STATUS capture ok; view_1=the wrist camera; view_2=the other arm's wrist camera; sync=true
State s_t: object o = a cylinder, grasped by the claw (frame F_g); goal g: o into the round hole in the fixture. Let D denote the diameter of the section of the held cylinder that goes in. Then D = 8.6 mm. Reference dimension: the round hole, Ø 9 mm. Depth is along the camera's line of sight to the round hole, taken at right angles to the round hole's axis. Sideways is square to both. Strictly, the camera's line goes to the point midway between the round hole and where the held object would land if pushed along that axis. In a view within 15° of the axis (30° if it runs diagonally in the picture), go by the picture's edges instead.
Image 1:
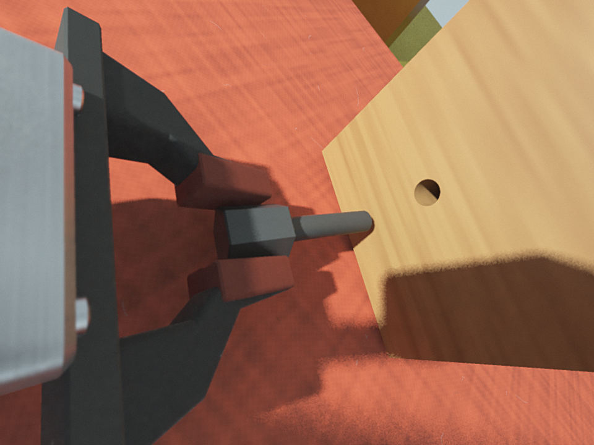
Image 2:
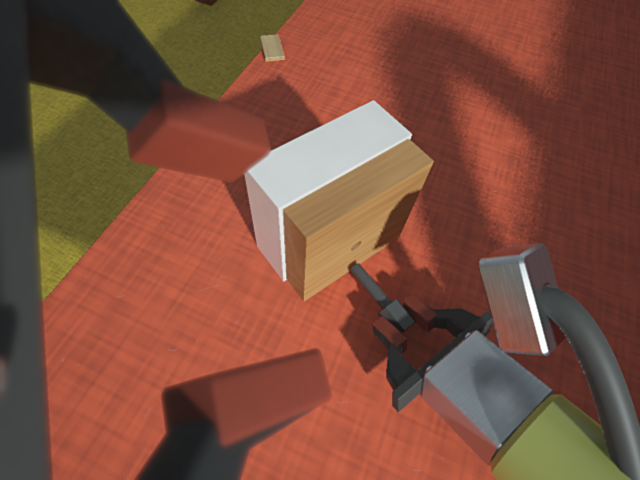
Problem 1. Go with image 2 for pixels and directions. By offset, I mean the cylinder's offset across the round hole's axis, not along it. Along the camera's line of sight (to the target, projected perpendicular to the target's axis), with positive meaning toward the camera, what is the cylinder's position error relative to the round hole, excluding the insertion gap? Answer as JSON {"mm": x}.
{"mm": -23.2}
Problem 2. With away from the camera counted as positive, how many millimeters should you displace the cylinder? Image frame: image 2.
-23.2 mm
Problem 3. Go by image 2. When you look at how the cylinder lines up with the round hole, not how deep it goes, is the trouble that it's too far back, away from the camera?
Yes
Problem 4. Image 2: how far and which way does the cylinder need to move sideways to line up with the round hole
10.5 mm right
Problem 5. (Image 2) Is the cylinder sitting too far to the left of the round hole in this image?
Yes
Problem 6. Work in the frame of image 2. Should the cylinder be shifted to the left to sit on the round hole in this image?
No
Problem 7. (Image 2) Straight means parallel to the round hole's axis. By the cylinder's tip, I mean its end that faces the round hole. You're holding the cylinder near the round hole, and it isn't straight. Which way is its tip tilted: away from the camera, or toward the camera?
toward
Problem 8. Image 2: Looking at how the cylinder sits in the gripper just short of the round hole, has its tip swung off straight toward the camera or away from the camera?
Its tip has swung 3° toward the camera.
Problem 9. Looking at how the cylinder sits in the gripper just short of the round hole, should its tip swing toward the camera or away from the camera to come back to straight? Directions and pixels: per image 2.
Its tip should swing 3° away from the camera.
